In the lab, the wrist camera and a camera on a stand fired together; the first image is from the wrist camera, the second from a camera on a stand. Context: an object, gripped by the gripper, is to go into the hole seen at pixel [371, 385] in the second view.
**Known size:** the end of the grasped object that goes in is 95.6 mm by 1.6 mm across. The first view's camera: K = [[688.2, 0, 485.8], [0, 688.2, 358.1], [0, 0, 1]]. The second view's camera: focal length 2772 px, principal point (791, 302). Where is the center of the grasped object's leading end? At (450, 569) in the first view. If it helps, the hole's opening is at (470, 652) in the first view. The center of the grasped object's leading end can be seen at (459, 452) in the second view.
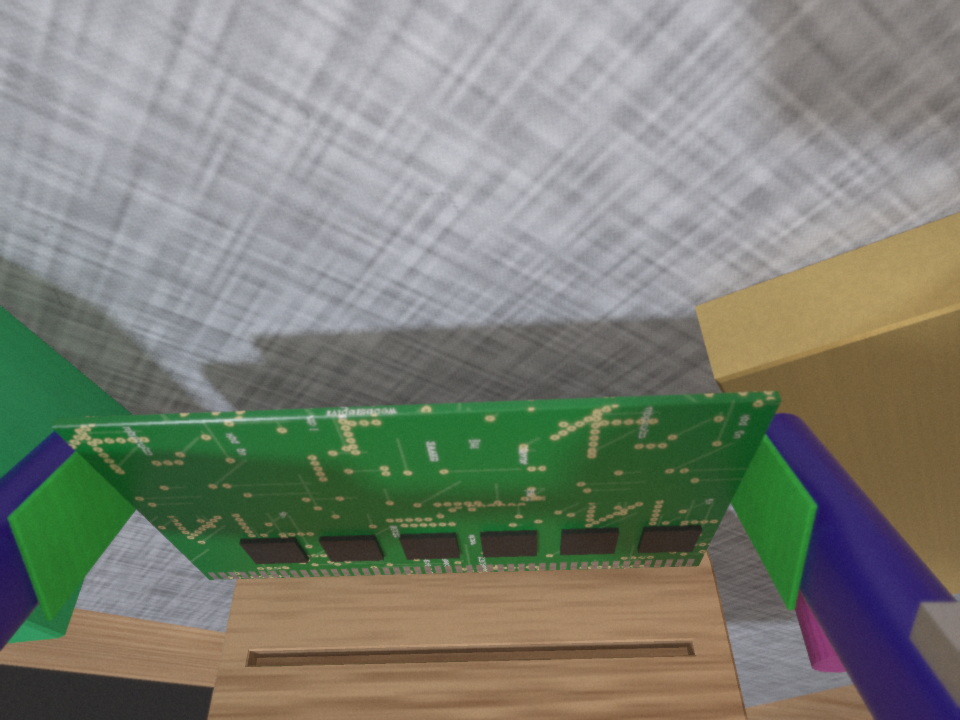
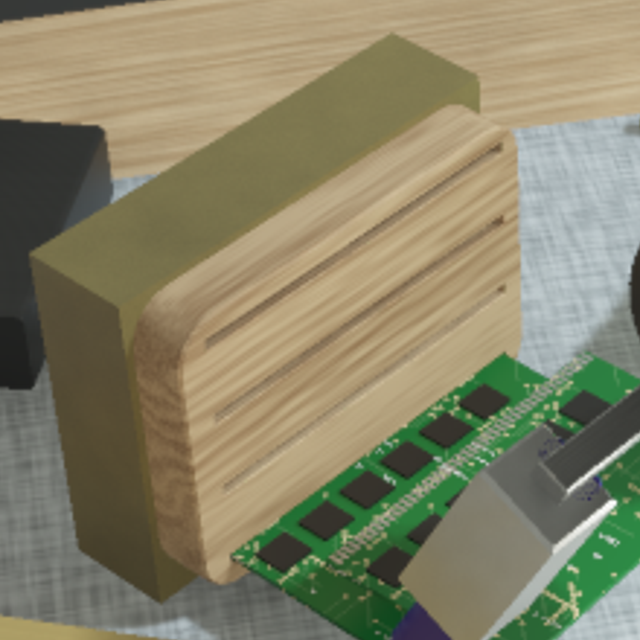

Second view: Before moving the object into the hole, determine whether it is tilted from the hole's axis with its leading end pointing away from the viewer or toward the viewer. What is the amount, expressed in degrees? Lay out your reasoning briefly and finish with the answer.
Leading end at (459, 452)
50 mm back along its center line: (624, 542)
If it were straight, that would be at (619, 547)
The difference has a component of 2.3 px away from the viewer
At about 1.95 px/mm, that's 2.3 / 1.95 = 1.2 mm
Its back end leans asin(1.2 / 50) = 1° that way, so its leading end points toward the viewer
Answer: toward, 1°

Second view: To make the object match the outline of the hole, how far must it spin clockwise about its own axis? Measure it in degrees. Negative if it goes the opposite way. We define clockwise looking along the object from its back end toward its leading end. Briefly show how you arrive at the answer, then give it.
Across its leading end, its midline runs from (330, 556) to (577, 357)
Matched to the hole, that would run from (330, 558) to (577, 355)
So it's rolled about 1° clockwise
Answer: -1

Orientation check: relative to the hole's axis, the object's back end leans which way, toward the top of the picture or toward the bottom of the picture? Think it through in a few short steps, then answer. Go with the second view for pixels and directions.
Leading end at (459, 452)
50 mm back along its center line: (624, 542)
If it were straight, that would be at (619, 547)
The difference has a component of 6.2 px toward the top of the picture
At about 4.32 px/mm, that's 6.2 / 4.32 = 1.4 mm
Its back end leans asin(1.4 / 50) = 2° that way, so its leading end points toward the bottom of the picture
Answer: up

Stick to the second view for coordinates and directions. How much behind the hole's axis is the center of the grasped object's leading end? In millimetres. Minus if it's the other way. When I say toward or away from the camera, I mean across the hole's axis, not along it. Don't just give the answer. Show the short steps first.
The second view: leading end at (459, 452), hole at (371, 385)
The first view: leading end at (450, 569), hole at (470, 652)
Let g be the gap along the axis, d the offset away from the second view's camera, and s the offset downward in the second view
s ≈ 3.0 mm
In the second view it looks 26.4 mm out along the axis: 0.84 g + 0.55 d = 26.4
In the first view it looks 15.4 mm out along the axis: 0.26 g + 0.83 d + 0.49 s = 15.4
Solving: g = 25.7 mm, d = 8.7 mm
Answer: 8.7
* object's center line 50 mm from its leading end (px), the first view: (416, 435)
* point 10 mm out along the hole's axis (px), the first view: (469, 639)
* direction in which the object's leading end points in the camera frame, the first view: [0.05, 0.61, 0.79]
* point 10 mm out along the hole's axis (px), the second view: (401, 403)
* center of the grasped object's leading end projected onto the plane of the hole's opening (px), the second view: (381, 406)
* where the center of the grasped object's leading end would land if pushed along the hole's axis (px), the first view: (457, 612)
